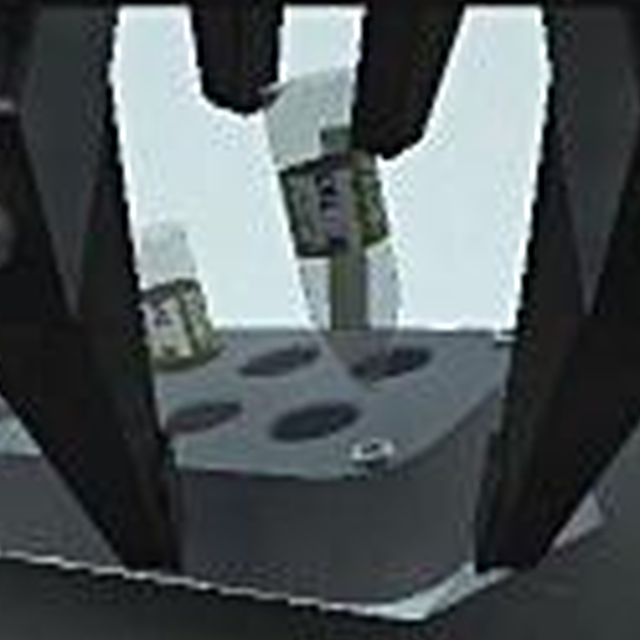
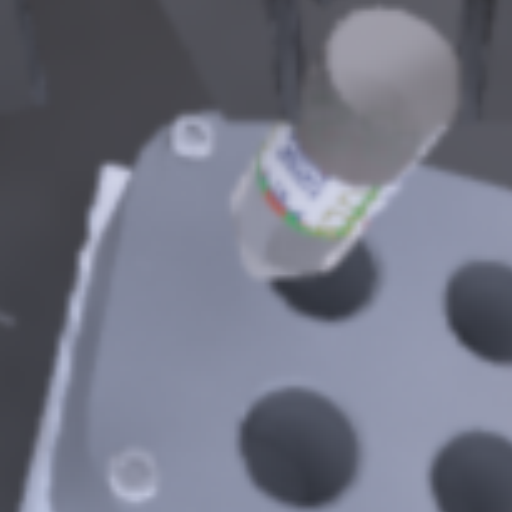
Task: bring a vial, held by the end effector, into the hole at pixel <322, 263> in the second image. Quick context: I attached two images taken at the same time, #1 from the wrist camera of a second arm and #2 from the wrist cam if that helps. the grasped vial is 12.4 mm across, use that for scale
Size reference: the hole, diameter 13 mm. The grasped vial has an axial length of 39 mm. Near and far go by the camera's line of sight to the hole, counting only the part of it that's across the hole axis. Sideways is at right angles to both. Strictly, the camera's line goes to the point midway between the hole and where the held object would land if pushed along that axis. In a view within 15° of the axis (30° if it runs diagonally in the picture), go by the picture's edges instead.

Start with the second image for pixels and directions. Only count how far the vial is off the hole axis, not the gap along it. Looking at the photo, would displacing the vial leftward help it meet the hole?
No
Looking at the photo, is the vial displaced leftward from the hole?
Yes
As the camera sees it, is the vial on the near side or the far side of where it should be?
the near side
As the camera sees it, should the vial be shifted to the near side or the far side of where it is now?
the far side
